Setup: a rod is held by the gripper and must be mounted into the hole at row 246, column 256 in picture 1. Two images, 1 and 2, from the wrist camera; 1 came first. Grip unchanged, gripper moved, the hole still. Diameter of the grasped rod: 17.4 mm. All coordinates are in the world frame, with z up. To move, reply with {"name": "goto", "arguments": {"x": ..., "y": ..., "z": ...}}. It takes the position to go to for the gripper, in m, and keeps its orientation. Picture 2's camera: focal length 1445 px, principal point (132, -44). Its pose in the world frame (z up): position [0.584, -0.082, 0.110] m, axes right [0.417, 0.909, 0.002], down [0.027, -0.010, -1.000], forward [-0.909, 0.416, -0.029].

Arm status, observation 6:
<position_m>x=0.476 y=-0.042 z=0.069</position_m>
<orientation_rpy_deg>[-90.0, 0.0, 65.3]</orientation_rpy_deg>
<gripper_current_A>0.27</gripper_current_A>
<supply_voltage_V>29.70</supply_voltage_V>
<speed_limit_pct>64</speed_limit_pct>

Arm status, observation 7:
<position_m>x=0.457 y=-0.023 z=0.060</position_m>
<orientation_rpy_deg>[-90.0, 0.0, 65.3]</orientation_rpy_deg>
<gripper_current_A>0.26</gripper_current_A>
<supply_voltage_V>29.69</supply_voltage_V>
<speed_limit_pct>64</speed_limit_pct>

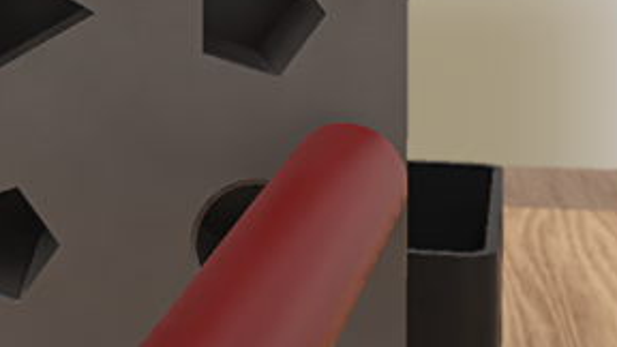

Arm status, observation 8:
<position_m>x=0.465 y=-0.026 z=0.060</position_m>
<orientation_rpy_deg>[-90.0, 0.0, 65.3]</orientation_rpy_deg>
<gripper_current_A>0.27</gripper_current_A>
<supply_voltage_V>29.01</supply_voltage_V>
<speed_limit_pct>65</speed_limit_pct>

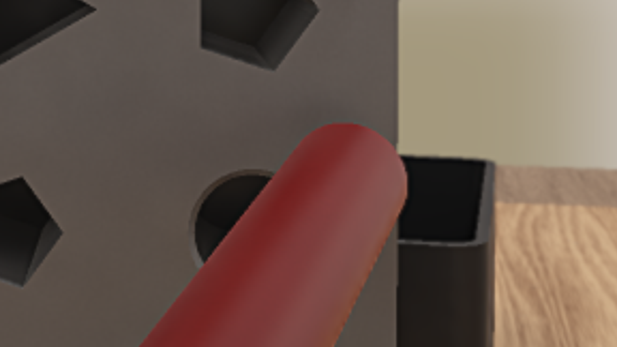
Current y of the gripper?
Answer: -0.026
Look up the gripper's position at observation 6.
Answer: x=0.476 y=-0.042 z=0.069
